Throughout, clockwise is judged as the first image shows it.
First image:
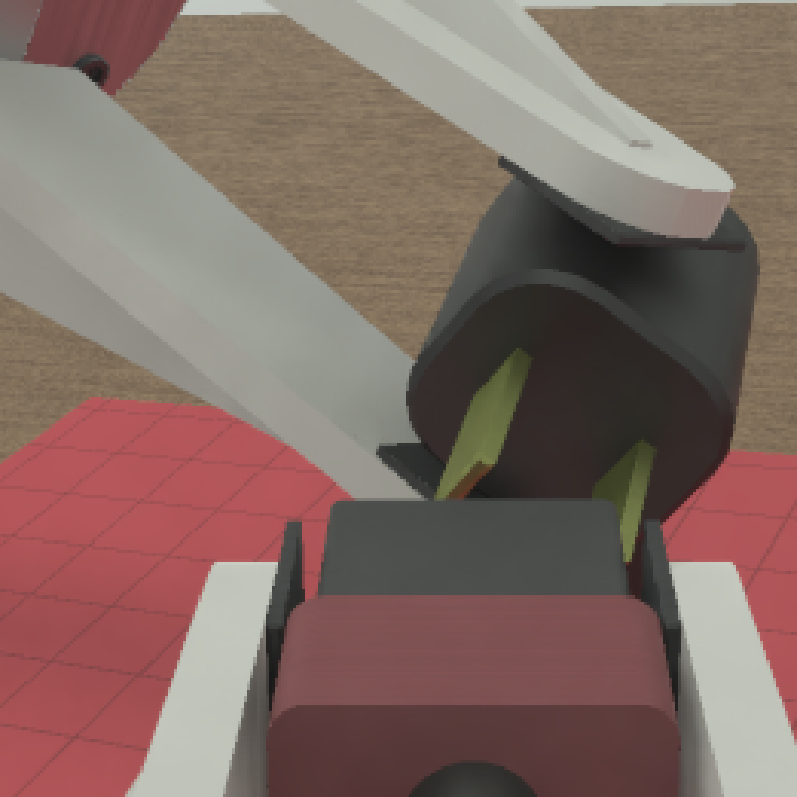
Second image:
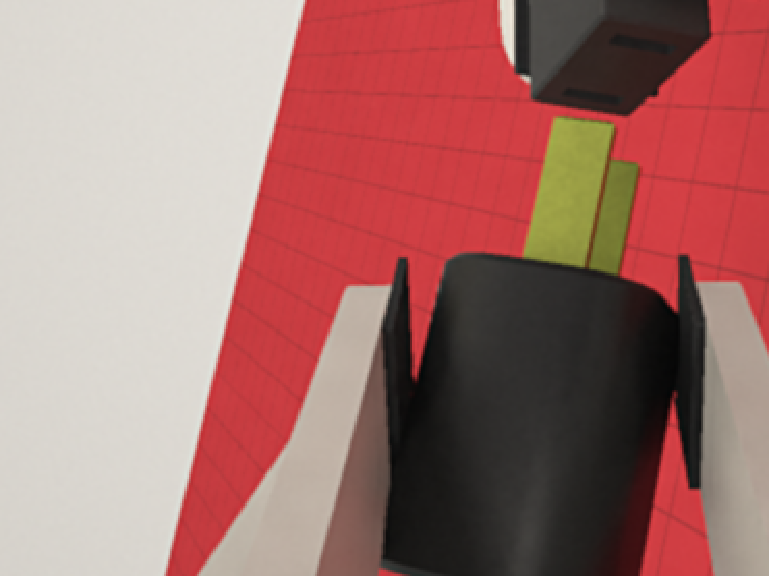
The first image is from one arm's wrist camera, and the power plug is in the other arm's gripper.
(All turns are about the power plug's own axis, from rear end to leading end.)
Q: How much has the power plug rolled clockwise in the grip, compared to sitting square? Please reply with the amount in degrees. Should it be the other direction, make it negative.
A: 16
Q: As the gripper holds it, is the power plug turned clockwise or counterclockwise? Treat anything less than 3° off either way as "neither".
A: clockwise
